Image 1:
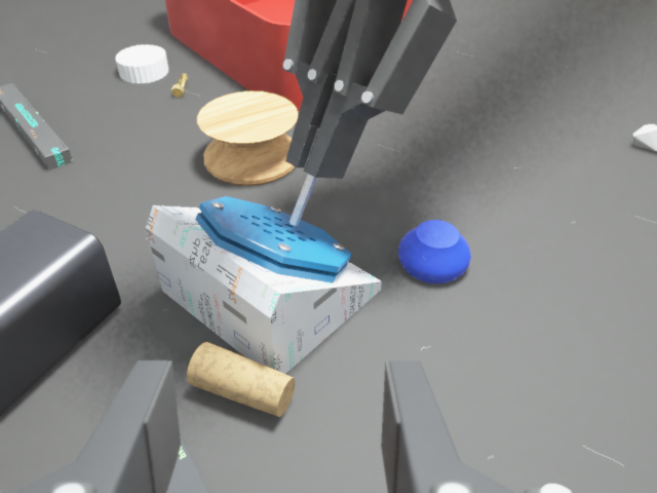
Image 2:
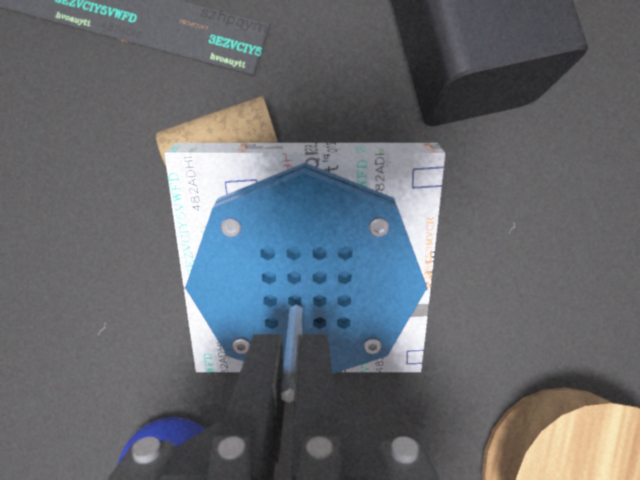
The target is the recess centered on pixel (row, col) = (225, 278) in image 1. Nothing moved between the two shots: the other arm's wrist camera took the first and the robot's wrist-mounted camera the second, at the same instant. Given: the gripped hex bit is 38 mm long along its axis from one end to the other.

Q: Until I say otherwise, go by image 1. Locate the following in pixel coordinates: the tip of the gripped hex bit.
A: (293, 224)
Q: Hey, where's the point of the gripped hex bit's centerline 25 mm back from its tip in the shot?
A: (311, 176)
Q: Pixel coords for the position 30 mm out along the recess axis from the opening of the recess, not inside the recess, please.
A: (300, 168)
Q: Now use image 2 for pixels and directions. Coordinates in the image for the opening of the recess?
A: (319, 300)
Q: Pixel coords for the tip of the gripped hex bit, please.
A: (296, 310)
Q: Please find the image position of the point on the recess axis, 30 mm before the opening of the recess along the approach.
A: (318, 362)
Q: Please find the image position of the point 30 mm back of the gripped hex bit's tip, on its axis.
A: (290, 375)
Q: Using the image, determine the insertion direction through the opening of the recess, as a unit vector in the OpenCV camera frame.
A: [0.00, -0.44, 0.90]
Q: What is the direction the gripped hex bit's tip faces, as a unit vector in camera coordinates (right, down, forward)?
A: [0.00, -0.43, 0.90]
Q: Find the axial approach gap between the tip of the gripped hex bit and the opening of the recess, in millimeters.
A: 3.8 mm
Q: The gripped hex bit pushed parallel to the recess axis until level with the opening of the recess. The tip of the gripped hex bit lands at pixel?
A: (296, 303)
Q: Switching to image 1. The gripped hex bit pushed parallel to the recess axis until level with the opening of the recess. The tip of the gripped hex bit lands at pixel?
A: (290, 231)
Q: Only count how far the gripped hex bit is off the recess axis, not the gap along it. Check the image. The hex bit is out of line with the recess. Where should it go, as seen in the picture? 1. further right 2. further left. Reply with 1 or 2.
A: 2
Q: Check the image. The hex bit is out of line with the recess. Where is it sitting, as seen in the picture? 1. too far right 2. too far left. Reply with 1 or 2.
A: 1
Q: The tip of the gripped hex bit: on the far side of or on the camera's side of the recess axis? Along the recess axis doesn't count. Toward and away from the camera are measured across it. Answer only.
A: camera's side
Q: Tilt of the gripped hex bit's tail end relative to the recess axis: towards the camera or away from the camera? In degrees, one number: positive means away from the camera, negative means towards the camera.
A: -0.4
